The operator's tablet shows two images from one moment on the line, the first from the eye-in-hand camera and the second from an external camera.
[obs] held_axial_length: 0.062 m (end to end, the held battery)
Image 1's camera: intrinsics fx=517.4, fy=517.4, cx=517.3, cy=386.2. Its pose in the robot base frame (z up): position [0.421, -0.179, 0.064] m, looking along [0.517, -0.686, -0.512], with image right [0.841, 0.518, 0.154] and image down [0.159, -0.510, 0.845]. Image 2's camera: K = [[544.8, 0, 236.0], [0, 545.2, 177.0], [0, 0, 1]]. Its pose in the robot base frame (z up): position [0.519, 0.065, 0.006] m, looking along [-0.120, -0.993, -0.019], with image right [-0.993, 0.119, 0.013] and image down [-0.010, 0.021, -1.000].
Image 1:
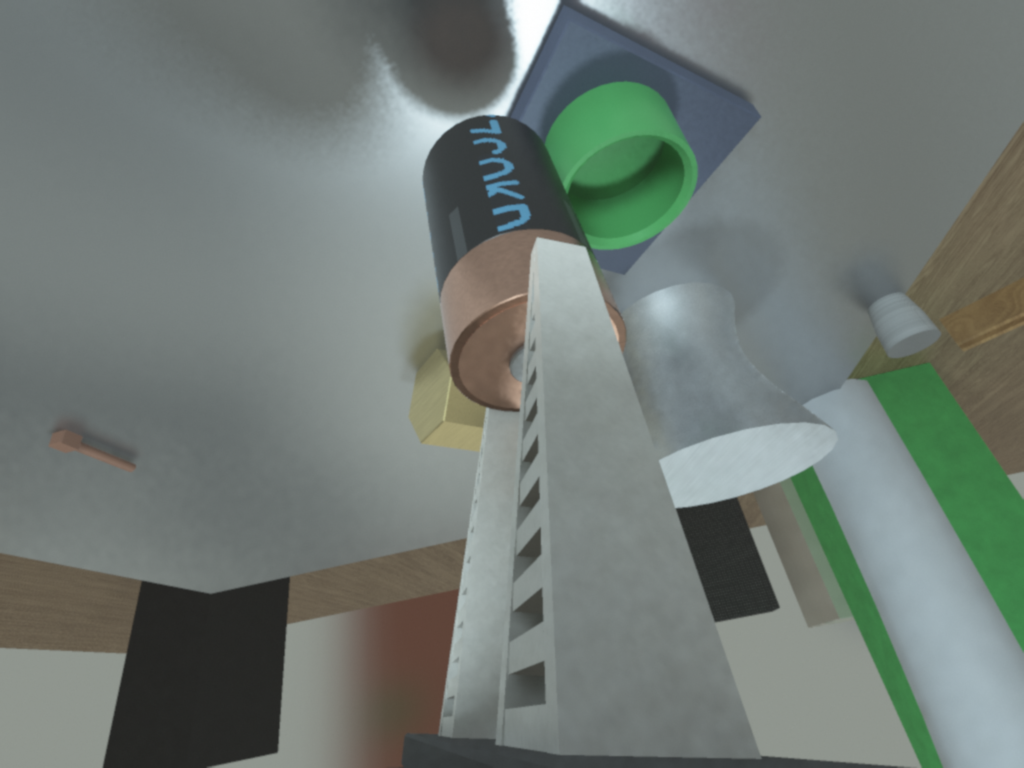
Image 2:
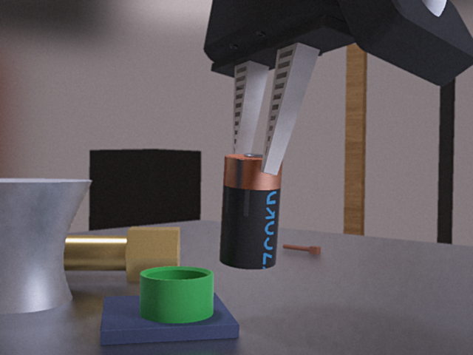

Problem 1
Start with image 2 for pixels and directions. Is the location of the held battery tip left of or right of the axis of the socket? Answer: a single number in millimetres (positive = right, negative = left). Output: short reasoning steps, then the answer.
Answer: Tip at [247, 261], socket at [177, 272]
Gap along the axis ≈ 4.2 mm
Pushed straight in, it lands at [247, 268]
Its miss has a component of 70.2 px right
Scale that way ≈ 1.77 px/mm
Offset = 70.2 / 1.77 = 39.7 mm
=> 39.7
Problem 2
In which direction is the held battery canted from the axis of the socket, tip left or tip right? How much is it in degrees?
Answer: left, 2 deg
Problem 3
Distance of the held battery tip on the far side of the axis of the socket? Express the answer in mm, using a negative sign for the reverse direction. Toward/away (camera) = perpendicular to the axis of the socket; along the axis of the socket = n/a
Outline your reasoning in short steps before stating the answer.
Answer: Image 2: tip at [247, 261], socket at [177, 272]
Image 1: tip at [488, 180], socket at [626, 196]
Let g be the gap along the axis, d the offset away from image 2's camera, and s the offset to the right in image 2
s ≈ 39.8 mm
In image 2 it looks 6.1 mm out along the axis: 0.98 g + 0.19 d - 0.01 s = 6.1
In image 1 it looks -29.6 mm across the axis (right is positive): -0.89 d - 0.45 s = -29.6
Solving: g = 4.1 mm, d = 13.1 mm
=> 13.1
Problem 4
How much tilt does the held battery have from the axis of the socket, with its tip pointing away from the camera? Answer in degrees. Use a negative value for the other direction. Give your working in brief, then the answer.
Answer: If it were straight, the held battery would be seen about 80° from end-on
It's seen about 74° from end-on
Its back end leans 80 - 74 = 6° towards the camera, so its tip points away from the camera
=> 6
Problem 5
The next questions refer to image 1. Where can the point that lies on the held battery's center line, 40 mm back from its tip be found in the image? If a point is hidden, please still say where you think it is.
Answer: [517, 284]
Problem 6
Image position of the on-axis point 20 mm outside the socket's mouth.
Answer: [646, 245]
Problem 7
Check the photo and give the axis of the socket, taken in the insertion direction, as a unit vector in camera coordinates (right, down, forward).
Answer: [-0.15, -0.85, 0.51]
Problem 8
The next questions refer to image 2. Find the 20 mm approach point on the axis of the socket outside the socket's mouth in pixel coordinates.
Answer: [177, 236]
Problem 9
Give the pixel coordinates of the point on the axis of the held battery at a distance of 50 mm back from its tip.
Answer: [252, 176]
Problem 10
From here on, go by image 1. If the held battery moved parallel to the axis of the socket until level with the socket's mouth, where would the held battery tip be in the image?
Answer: [486, 170]
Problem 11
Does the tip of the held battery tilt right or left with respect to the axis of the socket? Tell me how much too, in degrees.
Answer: left, 4 deg
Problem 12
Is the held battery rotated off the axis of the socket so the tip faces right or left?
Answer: left
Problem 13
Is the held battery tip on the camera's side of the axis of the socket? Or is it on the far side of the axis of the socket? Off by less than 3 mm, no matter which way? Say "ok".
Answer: camera's side
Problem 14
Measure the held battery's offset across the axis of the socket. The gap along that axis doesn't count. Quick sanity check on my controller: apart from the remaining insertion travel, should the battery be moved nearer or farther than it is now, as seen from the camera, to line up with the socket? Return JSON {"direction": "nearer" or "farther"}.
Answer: {"direction": "farther"}
